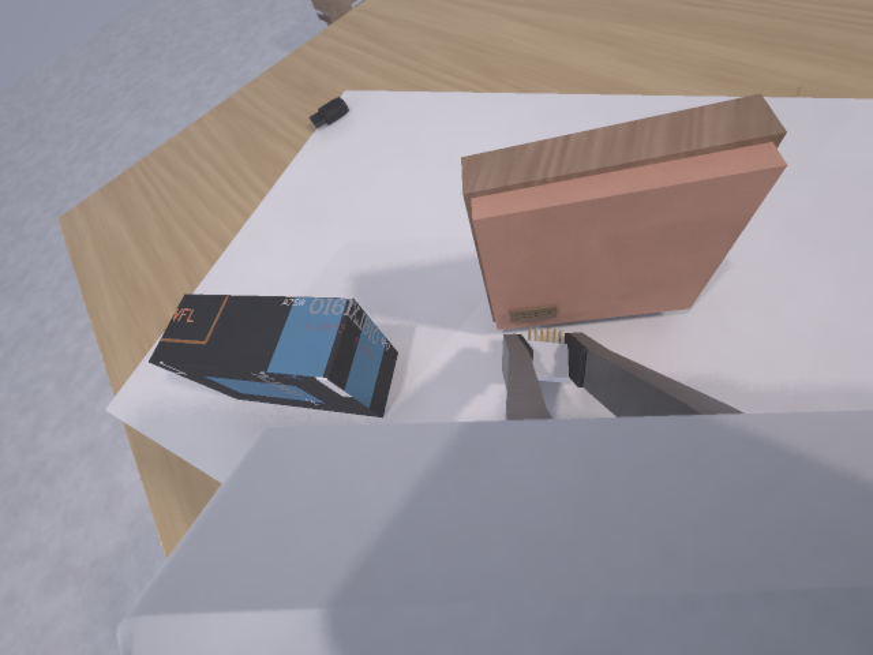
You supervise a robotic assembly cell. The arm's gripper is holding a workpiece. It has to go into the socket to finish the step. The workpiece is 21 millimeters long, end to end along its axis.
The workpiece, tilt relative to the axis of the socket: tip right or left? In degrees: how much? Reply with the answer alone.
7 degrees right

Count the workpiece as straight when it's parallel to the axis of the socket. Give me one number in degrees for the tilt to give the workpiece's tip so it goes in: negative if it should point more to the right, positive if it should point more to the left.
+7°

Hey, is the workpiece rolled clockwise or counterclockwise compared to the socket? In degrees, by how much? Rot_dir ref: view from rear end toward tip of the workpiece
15 degrees clockwise

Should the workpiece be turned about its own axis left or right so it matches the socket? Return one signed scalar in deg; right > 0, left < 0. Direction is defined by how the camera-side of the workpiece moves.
-15

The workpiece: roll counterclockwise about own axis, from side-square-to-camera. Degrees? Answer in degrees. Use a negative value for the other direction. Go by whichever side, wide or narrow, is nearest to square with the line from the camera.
-16

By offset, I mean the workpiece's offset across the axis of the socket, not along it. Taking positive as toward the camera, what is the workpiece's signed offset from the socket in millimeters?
-5 mm

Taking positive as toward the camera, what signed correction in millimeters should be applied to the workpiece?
+5 mm

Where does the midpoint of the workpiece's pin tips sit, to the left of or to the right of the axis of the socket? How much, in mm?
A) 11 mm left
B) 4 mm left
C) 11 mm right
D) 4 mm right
D
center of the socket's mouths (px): [533, 315]
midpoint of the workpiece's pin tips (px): [544, 329]
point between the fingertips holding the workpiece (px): [541, 351]
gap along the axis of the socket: 5 mm
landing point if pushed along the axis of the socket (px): [543, 319]
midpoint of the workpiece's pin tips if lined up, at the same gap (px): [534, 325]
